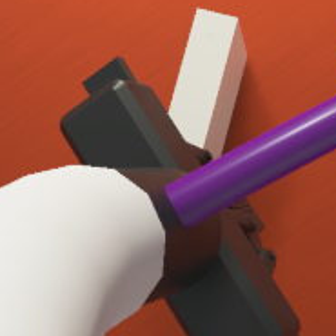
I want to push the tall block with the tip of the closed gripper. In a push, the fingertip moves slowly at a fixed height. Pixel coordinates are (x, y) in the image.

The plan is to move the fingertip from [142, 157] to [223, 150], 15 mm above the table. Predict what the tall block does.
It slides, and turns counterclockwise by about 40° (seen from above).
